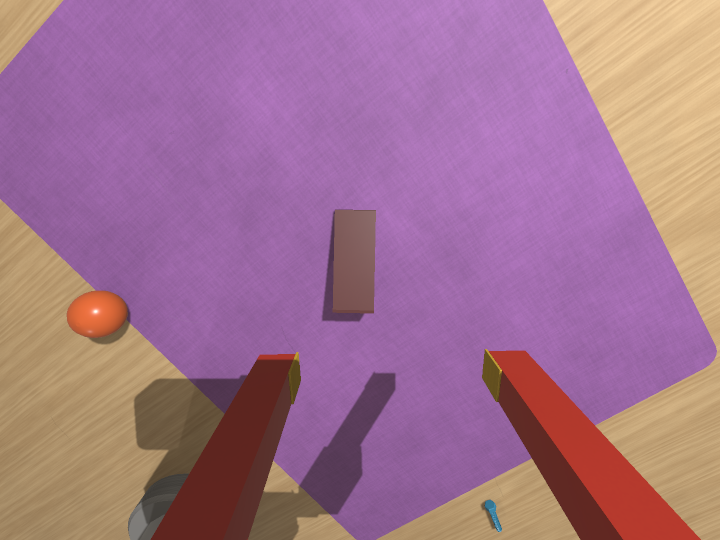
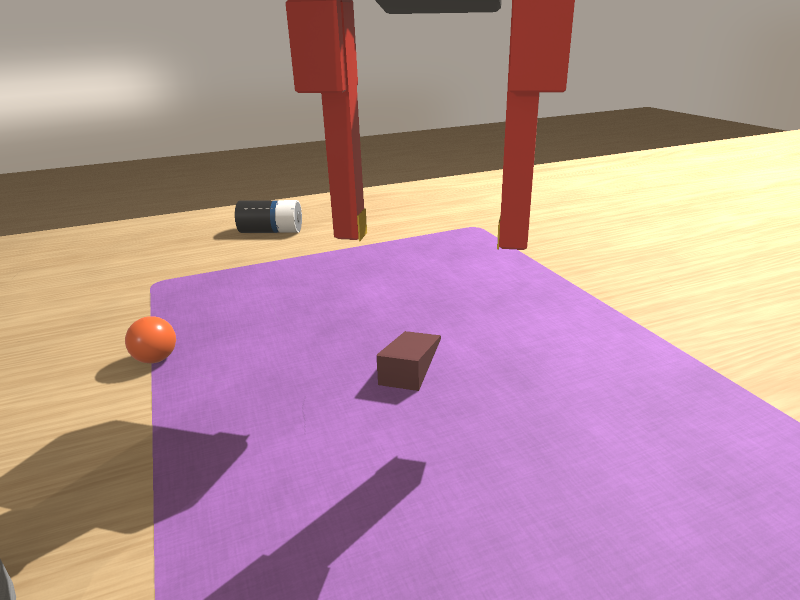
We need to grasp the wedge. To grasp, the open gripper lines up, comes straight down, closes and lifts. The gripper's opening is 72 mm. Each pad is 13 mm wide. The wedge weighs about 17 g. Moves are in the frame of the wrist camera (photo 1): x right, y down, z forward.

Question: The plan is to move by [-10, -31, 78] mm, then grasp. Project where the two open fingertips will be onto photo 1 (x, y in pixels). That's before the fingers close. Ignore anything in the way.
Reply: [306, 281] and [418, 279]

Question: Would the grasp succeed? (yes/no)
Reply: yes

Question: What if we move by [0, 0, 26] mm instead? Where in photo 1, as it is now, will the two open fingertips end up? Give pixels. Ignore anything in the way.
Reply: [310, 349] and [461, 347]

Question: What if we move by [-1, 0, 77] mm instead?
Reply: [321, 329] and [434, 327]

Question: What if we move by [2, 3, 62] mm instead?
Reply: [323, 339] and [445, 337]

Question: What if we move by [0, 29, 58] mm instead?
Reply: [319, 385] and [443, 384]
